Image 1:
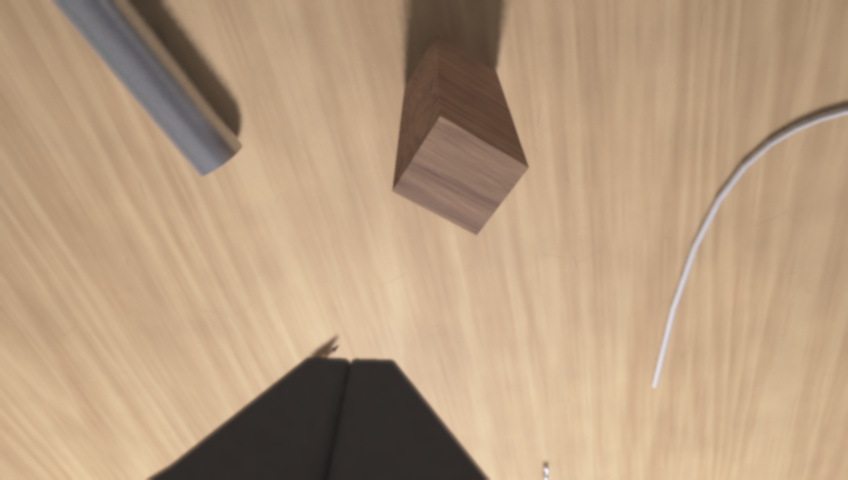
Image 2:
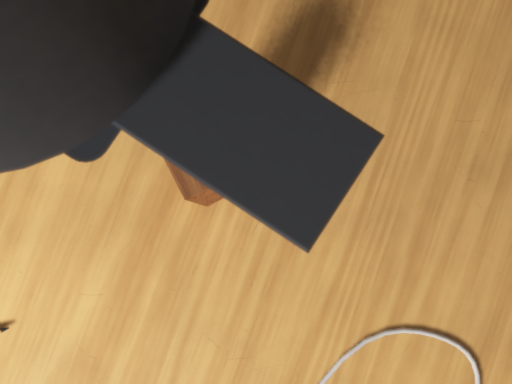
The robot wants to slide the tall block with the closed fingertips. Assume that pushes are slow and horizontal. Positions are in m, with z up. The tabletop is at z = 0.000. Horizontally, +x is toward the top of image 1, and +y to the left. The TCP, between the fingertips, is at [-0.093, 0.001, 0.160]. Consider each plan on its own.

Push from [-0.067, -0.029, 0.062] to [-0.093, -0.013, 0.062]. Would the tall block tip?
Yes.

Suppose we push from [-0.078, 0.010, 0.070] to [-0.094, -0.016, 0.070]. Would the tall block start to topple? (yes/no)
yes
